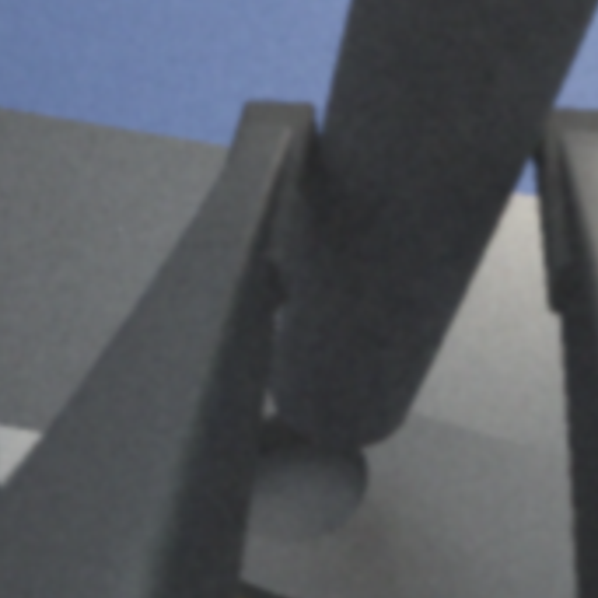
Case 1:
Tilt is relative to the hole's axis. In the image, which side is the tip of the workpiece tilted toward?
Left
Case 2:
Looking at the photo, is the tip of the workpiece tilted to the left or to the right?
To the left.
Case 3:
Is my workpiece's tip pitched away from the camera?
Yes.
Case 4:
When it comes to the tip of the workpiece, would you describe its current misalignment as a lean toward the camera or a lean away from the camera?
Away
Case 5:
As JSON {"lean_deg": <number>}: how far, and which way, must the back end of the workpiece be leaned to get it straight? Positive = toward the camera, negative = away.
{"lean_deg": -4}
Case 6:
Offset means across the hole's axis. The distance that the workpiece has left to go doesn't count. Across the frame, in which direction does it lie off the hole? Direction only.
right
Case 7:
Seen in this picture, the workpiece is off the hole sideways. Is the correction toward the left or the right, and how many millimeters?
Toward the left, 13.6 mm
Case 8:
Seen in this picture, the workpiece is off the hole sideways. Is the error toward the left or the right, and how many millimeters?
Toward the right, 13.6 mm
